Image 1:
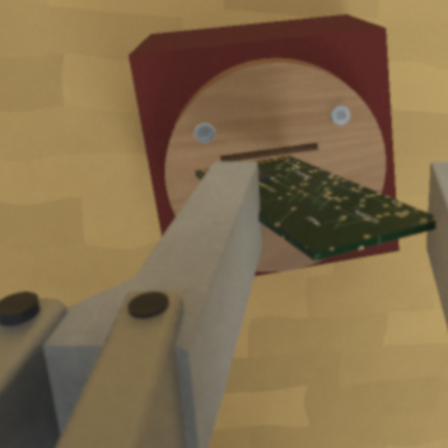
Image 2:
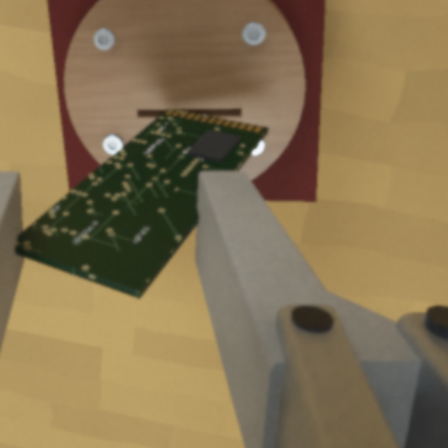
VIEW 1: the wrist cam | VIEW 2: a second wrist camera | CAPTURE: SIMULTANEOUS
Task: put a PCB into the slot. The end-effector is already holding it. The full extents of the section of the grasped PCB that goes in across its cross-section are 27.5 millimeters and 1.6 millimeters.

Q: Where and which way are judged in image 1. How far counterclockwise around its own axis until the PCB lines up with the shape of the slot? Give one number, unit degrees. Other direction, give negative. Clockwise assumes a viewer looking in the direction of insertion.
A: 4.4
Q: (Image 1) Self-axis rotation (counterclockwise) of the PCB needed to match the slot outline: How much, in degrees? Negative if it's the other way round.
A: 4.4
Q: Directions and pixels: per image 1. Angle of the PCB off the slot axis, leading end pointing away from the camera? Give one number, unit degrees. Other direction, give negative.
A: 2.5
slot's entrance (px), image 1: (269, 153)
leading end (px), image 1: (243, 165)
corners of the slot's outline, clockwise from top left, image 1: (220, 156), (317, 142), (318, 149), (221, 163)
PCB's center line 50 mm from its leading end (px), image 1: (331, 211)
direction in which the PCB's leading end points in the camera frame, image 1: [-0.50, -0.14, 0.85]
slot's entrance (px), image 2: (188, 113)
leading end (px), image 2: (216, 119)
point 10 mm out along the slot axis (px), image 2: (185, 126)
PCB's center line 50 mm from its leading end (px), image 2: (122, 216)
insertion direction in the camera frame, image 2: [0.20, -0.36, 0.91]
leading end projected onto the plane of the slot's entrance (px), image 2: (217, 111)
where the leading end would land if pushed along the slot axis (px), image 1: (243, 158)
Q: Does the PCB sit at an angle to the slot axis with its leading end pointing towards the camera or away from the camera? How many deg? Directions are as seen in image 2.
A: towards, 7.8 deg
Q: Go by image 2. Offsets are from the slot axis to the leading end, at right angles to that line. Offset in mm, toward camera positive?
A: 2.0 mm
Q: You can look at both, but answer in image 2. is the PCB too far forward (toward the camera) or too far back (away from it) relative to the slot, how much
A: too far forward, 2.0 mm
